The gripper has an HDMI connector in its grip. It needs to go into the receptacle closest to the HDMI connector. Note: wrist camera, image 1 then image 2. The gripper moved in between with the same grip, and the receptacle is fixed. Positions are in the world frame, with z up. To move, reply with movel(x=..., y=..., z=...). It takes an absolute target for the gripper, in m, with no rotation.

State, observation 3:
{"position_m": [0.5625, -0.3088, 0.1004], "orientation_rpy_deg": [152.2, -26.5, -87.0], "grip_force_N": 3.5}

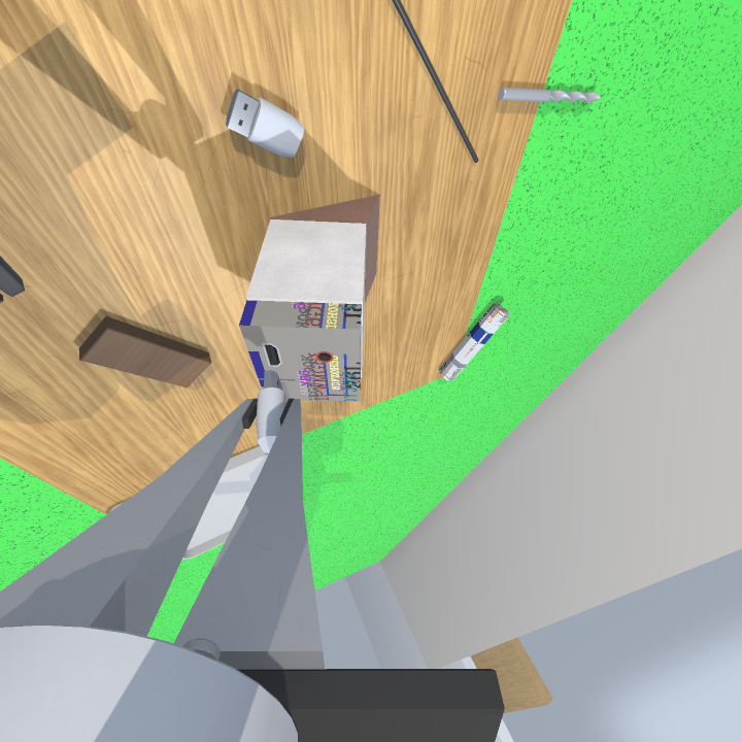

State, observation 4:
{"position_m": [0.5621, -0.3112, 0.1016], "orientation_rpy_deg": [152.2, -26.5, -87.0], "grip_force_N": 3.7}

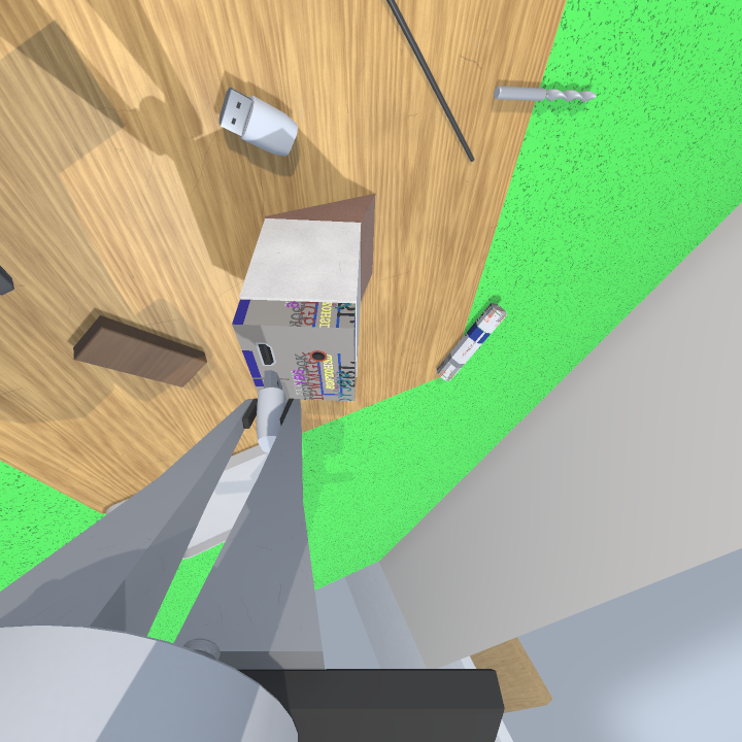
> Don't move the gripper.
movel(x=0.5621, y=-0.3112, z=0.1016)
